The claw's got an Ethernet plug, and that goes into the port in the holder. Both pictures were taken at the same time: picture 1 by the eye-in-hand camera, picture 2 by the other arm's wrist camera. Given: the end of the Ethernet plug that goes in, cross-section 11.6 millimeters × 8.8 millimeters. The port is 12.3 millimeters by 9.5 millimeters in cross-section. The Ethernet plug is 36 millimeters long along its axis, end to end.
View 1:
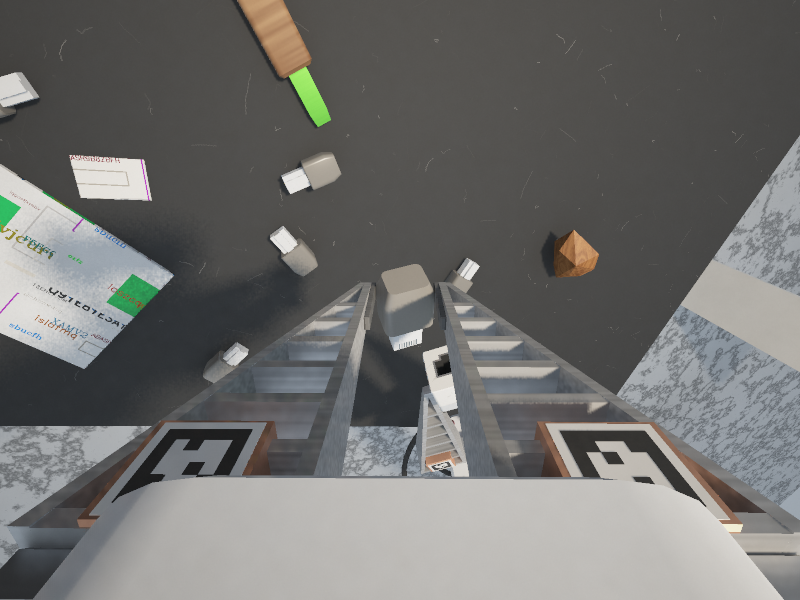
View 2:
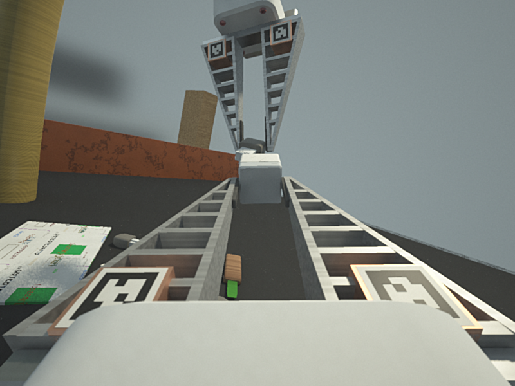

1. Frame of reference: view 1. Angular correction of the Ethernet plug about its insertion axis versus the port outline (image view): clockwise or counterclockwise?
clockwise

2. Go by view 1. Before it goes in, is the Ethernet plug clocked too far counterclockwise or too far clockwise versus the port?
counterclockwise

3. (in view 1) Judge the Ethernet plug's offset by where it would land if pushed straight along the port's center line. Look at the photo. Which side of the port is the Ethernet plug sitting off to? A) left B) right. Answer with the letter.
A

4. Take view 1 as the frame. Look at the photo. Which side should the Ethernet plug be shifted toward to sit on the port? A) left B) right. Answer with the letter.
B

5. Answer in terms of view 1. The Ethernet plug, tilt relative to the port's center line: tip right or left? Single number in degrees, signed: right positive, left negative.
-16

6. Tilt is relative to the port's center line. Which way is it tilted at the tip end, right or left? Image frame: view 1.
left
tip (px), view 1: [405, 340]
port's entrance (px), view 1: [449, 365]
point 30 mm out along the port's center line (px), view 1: [434, 330]
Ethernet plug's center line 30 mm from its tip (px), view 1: [405, 291]
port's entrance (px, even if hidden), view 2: [260, 170]
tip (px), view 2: [242, 157]
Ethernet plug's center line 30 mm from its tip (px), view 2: [254, 147]
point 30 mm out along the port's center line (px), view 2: [260, 157]
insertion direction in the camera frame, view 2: [-0.01, 0.41, -0.91]
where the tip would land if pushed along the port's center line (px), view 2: [239, 171]
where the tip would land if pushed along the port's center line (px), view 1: [422, 373]

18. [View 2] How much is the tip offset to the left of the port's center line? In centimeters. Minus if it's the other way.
1.25

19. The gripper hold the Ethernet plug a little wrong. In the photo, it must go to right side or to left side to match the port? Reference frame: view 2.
Right side
